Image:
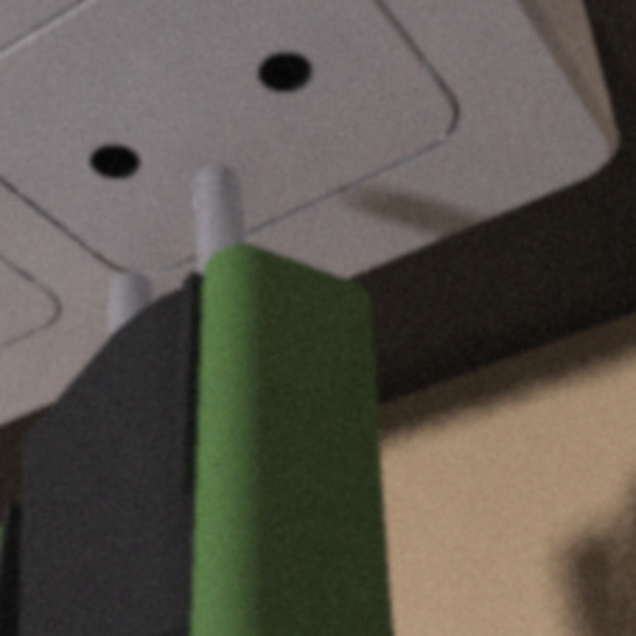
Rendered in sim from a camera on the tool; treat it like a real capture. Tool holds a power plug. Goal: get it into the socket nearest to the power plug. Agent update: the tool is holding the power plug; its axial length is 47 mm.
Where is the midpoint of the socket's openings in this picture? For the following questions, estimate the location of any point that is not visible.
[196, 119]

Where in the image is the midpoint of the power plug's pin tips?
[170, 231]

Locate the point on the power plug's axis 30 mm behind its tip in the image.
[186, 523]

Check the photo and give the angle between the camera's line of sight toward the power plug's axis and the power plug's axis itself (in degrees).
56°

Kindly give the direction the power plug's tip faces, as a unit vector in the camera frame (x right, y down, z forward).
[-0.08, -0.87, 0.48]

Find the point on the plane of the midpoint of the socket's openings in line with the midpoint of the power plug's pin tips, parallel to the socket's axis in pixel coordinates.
[170, 210]

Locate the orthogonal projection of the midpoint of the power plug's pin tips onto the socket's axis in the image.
[196, 140]

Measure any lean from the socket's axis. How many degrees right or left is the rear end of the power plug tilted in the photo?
4° right.

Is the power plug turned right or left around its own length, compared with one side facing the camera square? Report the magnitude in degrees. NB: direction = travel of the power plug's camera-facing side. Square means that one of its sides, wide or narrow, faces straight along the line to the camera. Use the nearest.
right, 28°

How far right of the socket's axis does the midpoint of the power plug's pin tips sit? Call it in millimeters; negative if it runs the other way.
-2.3

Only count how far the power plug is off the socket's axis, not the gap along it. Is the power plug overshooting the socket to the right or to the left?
left

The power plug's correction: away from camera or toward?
Toward the camera.

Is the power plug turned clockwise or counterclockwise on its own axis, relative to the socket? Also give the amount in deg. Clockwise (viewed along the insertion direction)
counterclockwise, 27°

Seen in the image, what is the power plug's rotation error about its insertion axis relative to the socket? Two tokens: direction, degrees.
anticlockwise 27

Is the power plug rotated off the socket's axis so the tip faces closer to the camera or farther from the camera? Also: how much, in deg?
closer, 6°

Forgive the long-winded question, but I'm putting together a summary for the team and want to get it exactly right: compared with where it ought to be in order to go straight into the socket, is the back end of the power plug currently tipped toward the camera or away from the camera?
Away
